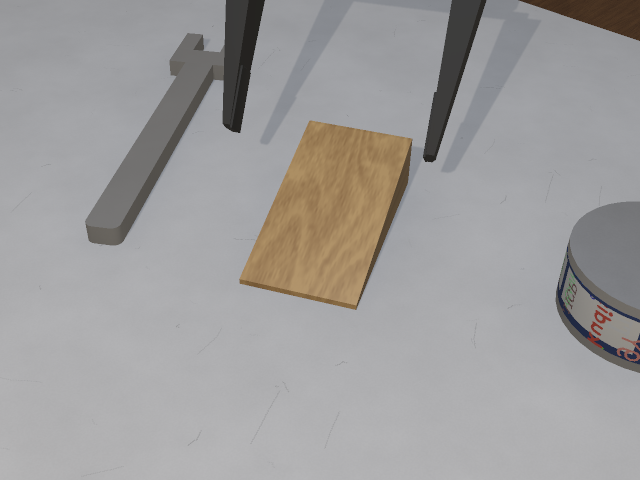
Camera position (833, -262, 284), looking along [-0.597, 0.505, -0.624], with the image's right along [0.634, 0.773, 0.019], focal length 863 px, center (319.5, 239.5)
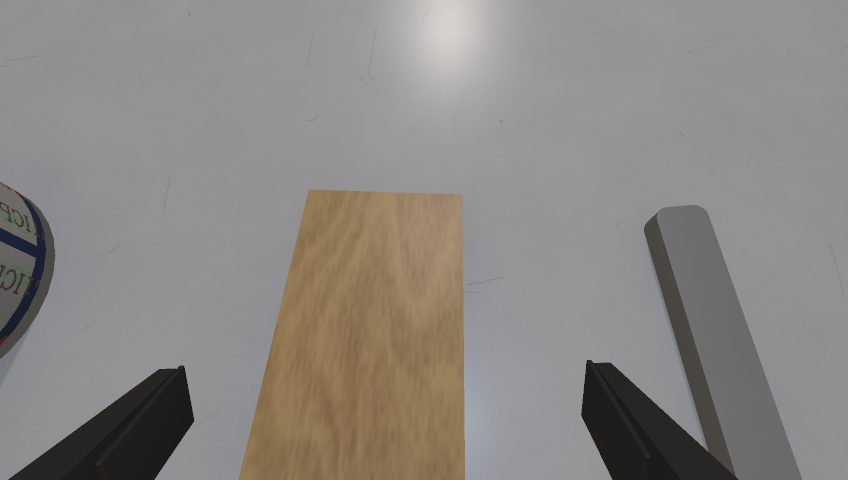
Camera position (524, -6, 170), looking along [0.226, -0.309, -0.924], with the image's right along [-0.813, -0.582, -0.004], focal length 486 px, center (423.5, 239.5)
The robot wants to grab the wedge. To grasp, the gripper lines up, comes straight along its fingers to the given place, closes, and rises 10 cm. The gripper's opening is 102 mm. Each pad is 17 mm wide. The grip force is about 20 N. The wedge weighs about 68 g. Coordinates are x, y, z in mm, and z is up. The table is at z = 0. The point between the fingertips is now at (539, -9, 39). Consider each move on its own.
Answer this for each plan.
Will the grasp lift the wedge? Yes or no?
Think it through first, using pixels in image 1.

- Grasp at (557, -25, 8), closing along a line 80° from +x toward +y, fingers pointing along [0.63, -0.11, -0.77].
Open fingertips: (237, 248) and (405, 193)
Their height above the table: 8 mm
Way in: a finger hits the wedge at (381, 134).
Answer: No

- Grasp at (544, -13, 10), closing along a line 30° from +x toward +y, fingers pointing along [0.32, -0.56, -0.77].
Open fingertips: (242, 175) and (418, 217)
Their height above the table: 10 mm
Way in: clear.
The fingers overlap it by 29 mm from their tips.
Width at the pads: 60 mm
Once gripped, the pads press on it head-on.
Weight: about 68 g
Center of mass: (338, 198)
The pads can hold that.
Answer: Yes
